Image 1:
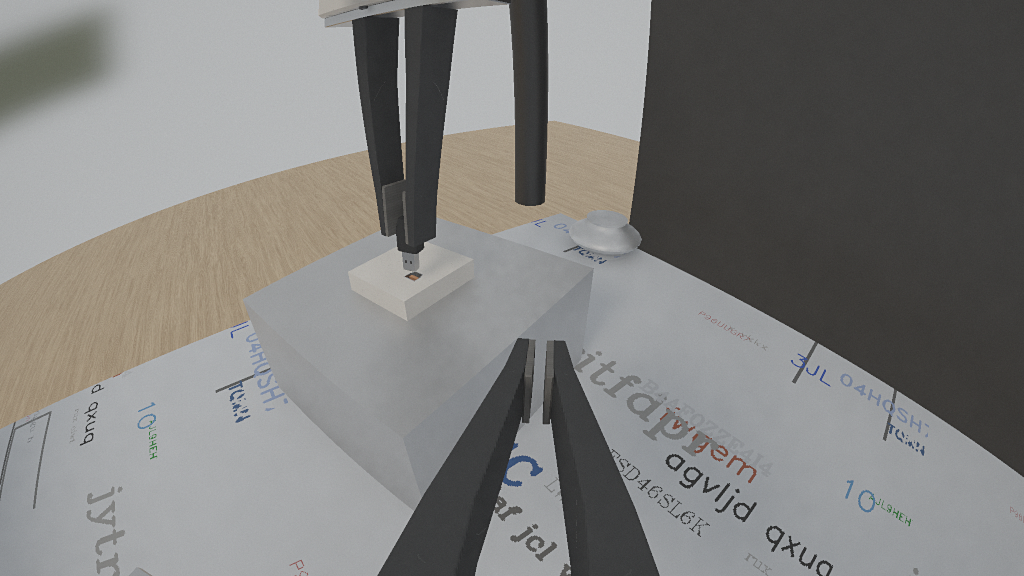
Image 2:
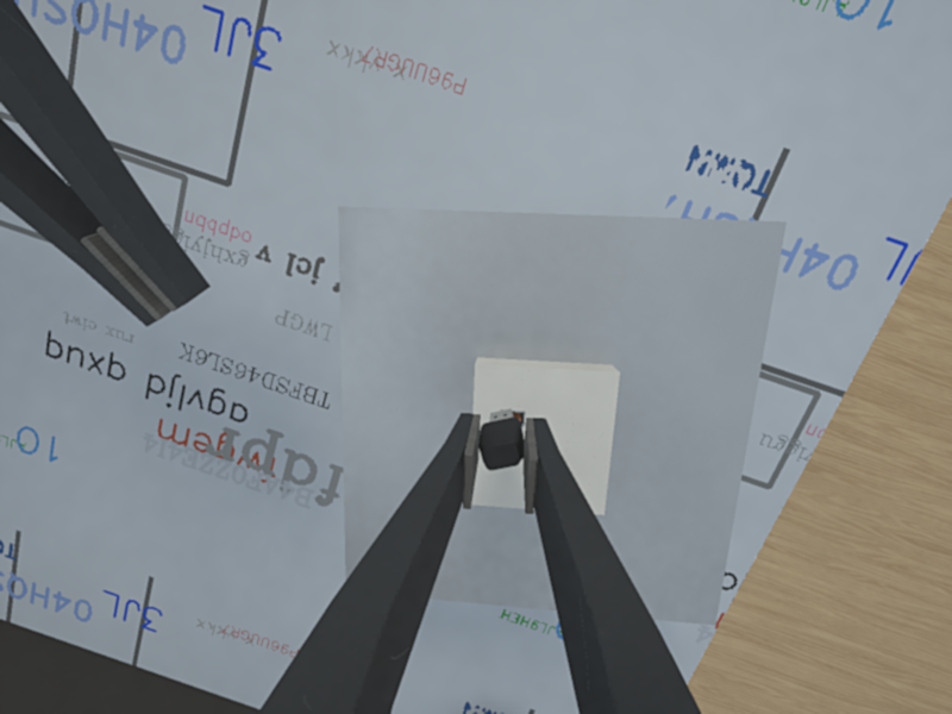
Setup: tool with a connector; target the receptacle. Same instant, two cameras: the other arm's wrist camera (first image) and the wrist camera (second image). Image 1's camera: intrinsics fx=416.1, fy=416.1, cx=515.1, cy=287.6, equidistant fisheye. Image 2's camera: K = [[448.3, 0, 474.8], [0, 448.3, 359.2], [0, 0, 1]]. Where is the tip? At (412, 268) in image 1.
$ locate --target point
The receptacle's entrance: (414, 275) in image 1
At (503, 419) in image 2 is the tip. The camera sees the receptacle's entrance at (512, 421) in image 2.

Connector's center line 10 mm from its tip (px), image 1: (411, 252)
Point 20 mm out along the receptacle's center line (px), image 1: (410, 246)
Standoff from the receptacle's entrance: 8.3 mm
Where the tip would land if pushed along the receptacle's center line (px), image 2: (503, 412)
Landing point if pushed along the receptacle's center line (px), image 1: (414, 280)
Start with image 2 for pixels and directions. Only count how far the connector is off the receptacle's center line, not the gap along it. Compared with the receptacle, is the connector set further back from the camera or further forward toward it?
Further forward
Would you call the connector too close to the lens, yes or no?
Yes
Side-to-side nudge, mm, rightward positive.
3.5 mm
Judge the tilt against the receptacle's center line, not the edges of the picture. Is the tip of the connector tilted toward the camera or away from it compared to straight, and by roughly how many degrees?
Toward the camera, 2.4°
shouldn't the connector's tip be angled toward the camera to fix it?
no
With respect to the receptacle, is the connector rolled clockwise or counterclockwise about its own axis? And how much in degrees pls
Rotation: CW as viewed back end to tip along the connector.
16.6° counterclockwise
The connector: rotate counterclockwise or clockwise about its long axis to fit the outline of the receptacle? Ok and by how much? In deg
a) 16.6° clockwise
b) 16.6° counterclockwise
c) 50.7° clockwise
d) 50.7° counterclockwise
a
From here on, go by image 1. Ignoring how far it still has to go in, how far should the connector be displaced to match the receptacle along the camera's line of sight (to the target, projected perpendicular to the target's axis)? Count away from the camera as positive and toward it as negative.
+5.1 mm
